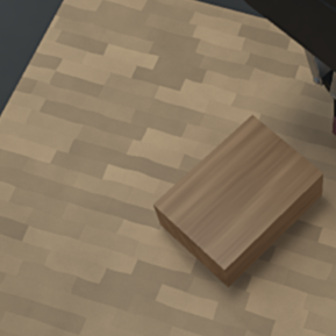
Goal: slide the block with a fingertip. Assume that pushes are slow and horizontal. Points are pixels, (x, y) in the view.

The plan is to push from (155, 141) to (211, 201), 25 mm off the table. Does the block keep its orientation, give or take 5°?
No.
